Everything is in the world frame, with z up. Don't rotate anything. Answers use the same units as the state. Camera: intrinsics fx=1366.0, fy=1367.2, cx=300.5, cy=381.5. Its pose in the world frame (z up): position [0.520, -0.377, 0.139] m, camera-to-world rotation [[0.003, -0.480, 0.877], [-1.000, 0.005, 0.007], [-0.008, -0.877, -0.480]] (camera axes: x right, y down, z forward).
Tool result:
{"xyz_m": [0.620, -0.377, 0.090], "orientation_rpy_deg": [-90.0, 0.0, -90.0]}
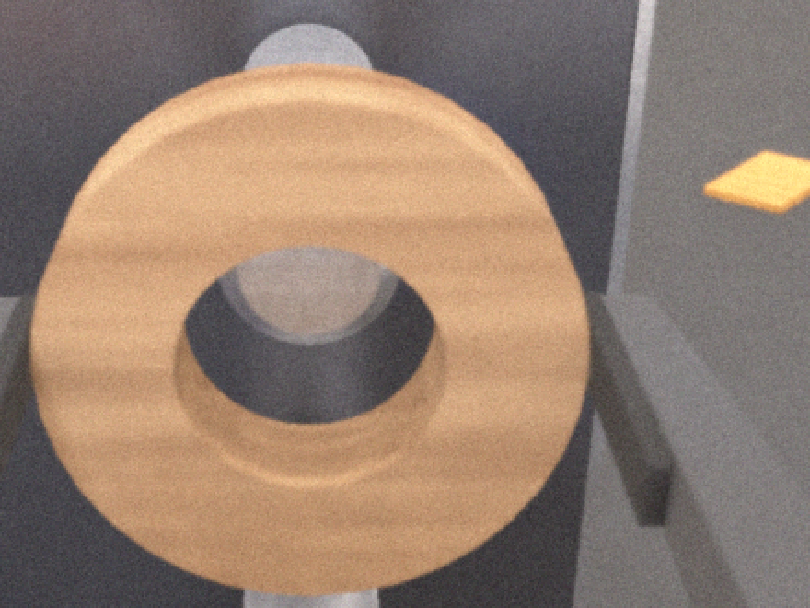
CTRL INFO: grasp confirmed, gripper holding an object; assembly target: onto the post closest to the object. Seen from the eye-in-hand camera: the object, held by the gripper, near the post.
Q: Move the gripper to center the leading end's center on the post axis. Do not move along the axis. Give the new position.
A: [0.620, -0.377, 0.090]

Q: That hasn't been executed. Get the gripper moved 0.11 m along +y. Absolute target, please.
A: [0.620, -0.267, 0.090]
